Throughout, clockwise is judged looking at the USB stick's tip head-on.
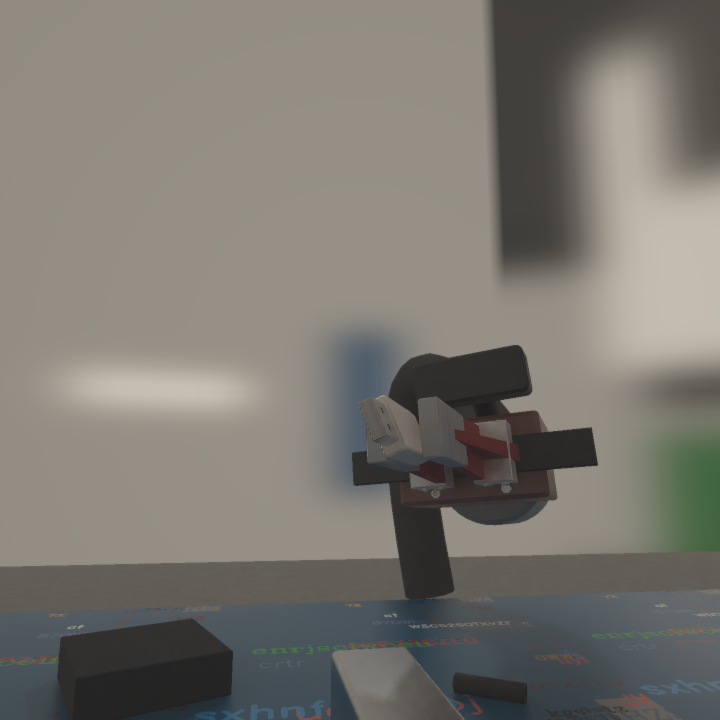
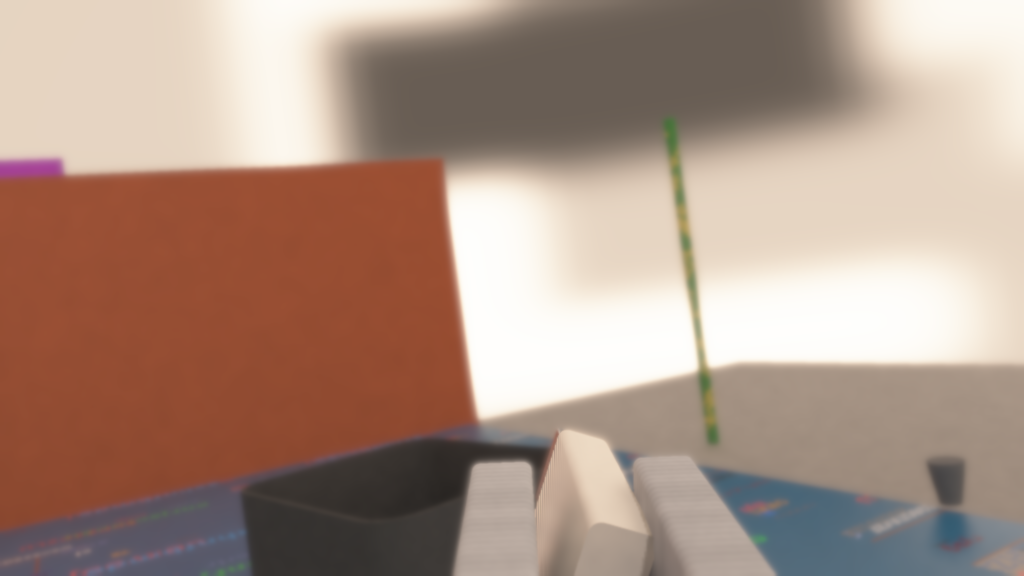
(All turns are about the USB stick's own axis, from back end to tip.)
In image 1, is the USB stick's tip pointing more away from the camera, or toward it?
Toward
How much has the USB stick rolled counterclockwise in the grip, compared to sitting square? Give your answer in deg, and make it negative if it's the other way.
+19
